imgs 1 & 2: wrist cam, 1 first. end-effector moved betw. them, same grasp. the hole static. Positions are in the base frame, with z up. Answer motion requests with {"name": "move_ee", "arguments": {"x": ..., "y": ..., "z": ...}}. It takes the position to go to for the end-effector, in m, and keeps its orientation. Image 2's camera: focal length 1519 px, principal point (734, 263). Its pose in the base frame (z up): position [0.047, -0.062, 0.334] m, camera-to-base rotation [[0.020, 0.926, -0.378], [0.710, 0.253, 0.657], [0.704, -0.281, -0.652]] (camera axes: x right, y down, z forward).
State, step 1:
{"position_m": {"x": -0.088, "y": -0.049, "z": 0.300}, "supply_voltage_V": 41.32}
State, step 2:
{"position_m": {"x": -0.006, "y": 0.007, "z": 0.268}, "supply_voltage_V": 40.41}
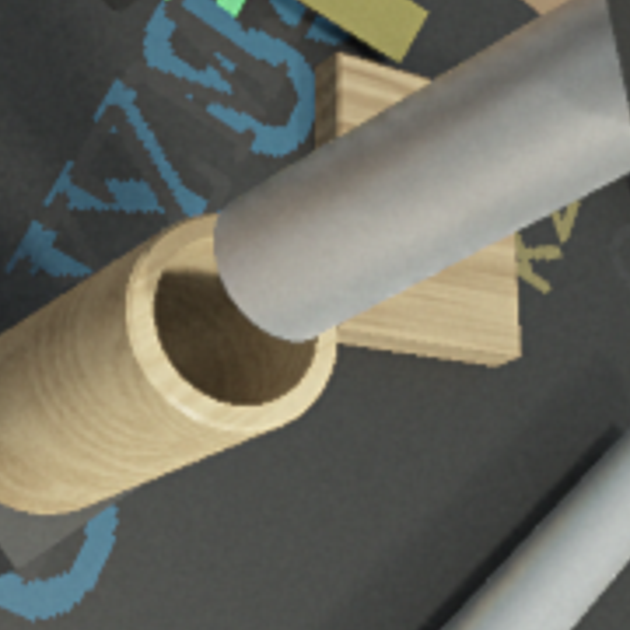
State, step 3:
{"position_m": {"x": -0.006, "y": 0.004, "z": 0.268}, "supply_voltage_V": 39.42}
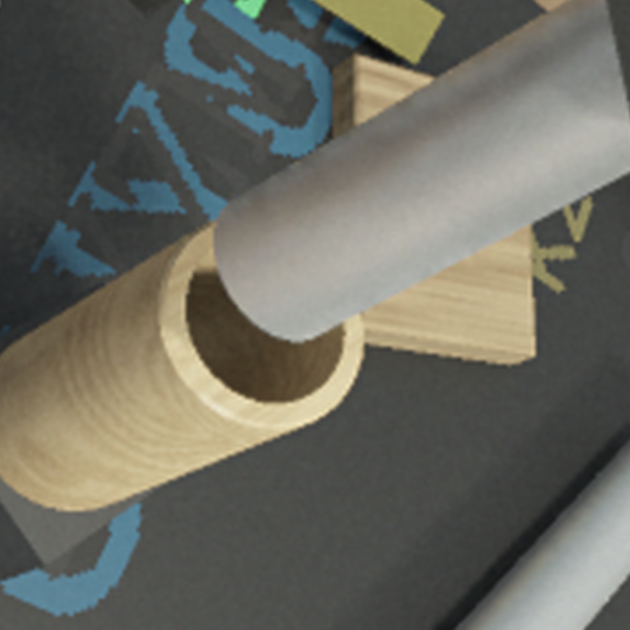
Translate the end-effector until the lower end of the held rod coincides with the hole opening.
{"name": "move_ee", "arguments": {"x": -0.006, "y": 0.009, "z": 0.258}}
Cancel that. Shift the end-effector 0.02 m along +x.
{"name": "move_ee", "arguments": {"x": 0.014, "y": 0.004, "z": 0.268}}
